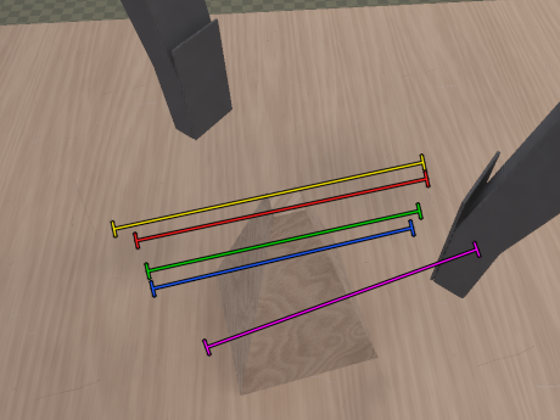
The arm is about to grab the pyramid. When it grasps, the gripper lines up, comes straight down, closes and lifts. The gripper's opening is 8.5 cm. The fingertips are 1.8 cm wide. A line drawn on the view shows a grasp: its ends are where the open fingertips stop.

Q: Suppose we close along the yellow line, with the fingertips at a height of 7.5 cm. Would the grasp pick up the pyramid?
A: No
